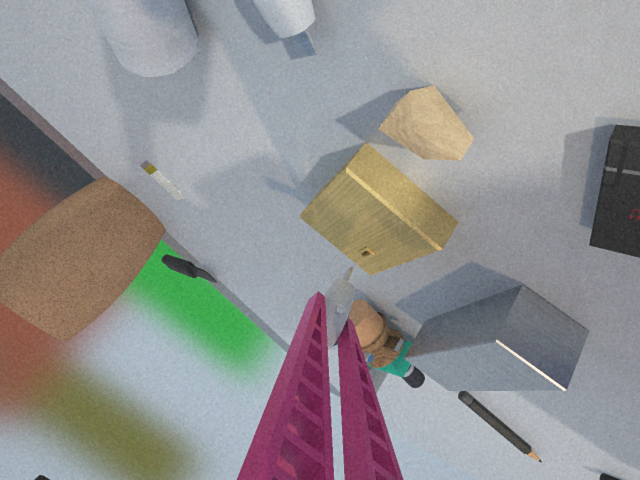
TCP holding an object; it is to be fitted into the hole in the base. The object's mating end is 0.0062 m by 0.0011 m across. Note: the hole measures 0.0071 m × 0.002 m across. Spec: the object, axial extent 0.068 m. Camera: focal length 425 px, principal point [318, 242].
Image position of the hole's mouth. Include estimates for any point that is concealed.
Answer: [365, 253]
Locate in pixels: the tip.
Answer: [349, 268]
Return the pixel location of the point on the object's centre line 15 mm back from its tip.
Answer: [337, 298]
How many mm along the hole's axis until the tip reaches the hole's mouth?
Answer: 8.9 mm
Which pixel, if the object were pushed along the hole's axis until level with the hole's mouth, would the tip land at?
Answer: [360, 253]
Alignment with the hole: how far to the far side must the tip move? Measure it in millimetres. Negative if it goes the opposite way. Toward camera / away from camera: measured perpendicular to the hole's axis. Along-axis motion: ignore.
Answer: -2.5
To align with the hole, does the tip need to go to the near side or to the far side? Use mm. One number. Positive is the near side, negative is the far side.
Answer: 2.5
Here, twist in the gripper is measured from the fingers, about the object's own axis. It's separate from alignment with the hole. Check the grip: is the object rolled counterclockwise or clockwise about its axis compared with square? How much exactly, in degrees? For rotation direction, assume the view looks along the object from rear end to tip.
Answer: Can't tell exactly from this view: somewhere between 17° clockwise and 16° counterclockwise. I'd look again from closer, or from another side.
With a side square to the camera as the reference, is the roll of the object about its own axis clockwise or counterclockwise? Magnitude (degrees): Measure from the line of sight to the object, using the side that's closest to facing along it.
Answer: Unclear from this view: probably between 20° clockwise and 13° counterclockwise. I'd look again from closer, or from another side.
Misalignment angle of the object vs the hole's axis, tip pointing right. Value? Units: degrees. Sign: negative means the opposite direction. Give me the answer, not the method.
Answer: -11
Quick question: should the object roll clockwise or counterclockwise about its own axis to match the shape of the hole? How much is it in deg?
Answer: Can't tell exactly from this view: somewhere between 24° clockwise and 9° counterclockwise. I'd look again from closer, or from another side.
